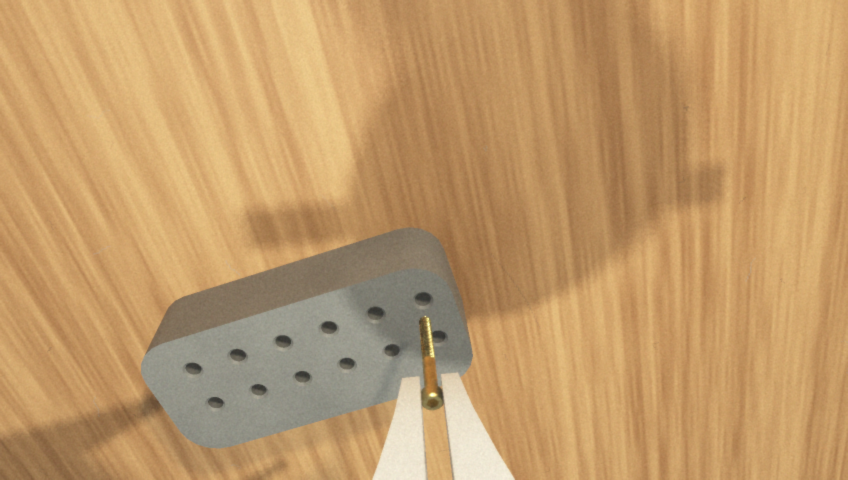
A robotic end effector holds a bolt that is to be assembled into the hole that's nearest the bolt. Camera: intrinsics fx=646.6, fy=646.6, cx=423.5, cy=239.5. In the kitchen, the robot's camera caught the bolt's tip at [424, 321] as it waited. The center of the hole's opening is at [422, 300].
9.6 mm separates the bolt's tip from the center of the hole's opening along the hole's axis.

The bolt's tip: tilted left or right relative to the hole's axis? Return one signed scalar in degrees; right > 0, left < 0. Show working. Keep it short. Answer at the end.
Tip at [424, 321]
20 mm back along its center line: [430, 377]
If it were straight, that would be at [430, 376]
The difference has a component of 0.5 px left
At about 4.65 px/mm, that's 0.5 / 4.65 = 0.1 mm
Its tail end leans asin(0.1 / 20) = 0° that way
=> 0
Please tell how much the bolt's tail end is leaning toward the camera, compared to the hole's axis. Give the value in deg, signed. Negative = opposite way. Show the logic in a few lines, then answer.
If it were straight, the bolt would be seen about 36° from end-on
It's seen about 37° from end-on
Its tail end leans 37 - 36 = 1° away from the camera, so its tip points toward the camera
=> -1
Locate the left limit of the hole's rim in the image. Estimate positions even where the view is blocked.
[415, 301]
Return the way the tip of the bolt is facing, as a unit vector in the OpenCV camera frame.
[-0.06, -0.49, 0.87]
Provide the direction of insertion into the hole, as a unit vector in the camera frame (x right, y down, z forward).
[-0.06, -0.48, 0.87]
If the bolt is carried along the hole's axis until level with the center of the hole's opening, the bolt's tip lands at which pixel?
[422, 298]
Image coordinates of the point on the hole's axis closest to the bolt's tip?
[425, 323]
